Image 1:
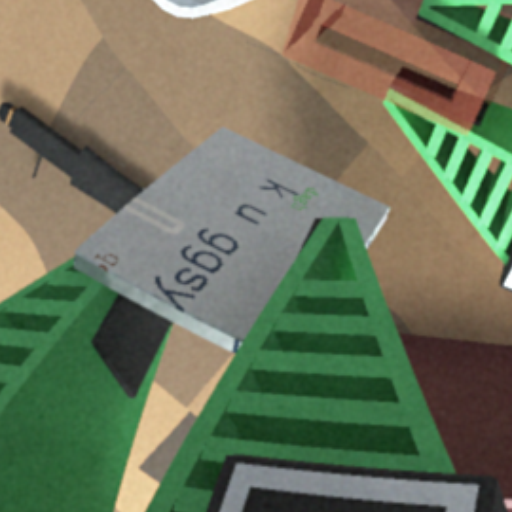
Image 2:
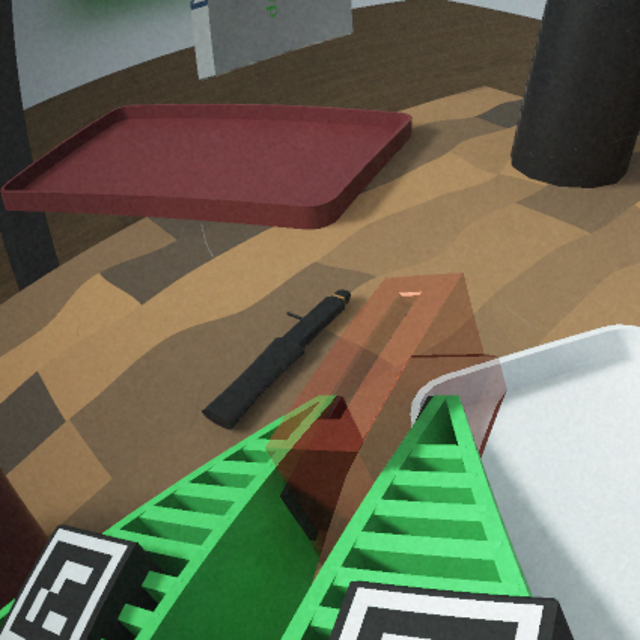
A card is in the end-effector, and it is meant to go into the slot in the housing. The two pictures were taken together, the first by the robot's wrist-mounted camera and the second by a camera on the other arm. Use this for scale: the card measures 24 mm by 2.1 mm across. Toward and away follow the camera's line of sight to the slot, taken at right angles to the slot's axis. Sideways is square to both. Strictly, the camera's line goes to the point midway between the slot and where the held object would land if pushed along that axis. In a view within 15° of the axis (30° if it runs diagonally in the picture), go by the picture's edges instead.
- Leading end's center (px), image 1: (302, 172)
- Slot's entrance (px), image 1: (384, 62)
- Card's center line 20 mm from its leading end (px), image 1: (230, 251)
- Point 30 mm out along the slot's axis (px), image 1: (319, 148)
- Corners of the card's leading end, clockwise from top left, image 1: (223, 126), (390, 206), (385, 219), (220, 140)
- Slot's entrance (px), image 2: (372, 348)
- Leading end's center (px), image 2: (285, 52)
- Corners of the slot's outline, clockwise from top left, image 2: (400, 294), (419, 293), (338, 417), (317, 417)
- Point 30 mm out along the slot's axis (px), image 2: (298, 108)
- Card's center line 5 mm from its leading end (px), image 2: (281, 4)
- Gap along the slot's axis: 3.61 cm
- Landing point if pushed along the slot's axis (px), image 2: (371, 348)
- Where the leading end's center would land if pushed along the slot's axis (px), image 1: (385, 63)
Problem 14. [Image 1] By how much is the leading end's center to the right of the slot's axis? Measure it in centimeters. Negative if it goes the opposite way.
0.01
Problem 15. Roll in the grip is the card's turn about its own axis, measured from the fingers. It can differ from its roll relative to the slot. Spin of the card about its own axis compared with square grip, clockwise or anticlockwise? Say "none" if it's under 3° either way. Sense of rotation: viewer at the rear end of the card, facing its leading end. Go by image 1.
Clockwise
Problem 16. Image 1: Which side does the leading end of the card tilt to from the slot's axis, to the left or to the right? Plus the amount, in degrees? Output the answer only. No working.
1° right
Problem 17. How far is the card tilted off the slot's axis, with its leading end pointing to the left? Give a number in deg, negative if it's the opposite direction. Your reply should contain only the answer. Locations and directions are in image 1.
-1
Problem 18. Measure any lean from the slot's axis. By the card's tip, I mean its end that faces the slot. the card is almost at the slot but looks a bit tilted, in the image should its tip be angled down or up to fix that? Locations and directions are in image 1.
its tip should be angled up.
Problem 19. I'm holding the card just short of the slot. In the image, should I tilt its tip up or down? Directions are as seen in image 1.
Up
